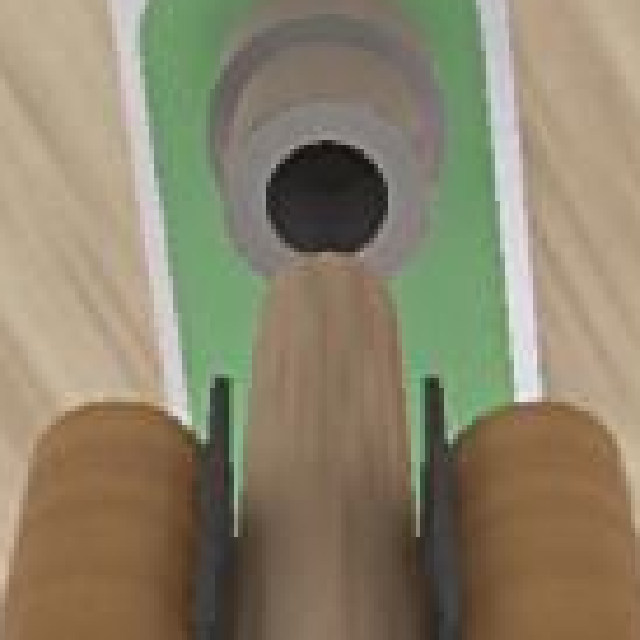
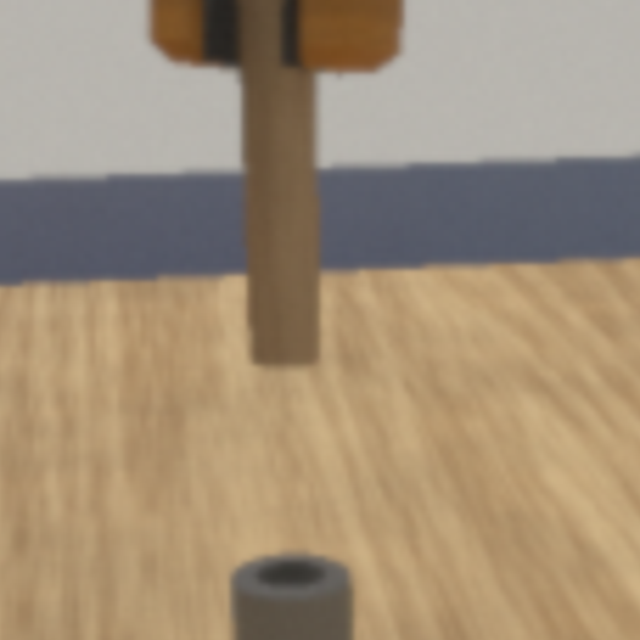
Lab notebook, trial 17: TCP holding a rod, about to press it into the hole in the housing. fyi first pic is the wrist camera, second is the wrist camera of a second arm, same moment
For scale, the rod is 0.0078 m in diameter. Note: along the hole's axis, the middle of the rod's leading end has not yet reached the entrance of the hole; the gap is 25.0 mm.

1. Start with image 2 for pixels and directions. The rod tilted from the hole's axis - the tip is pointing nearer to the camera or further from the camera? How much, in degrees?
0 deg
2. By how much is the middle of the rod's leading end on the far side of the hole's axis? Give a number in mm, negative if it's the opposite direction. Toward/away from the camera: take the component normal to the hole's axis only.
0
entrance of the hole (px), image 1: [327, 200]
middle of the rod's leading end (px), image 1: [327, 321]
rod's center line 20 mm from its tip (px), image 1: [327, 458]
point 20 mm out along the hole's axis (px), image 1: [327, 293]
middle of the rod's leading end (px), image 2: [285, 358]
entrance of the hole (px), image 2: [291, 574]
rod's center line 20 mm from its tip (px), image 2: [280, 169]
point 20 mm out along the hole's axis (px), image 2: [286, 403]
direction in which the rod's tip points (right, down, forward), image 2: [0.02, 0.89, 0.45]
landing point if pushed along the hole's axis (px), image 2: [291, 574]
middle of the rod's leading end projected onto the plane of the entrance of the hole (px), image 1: [327, 200]
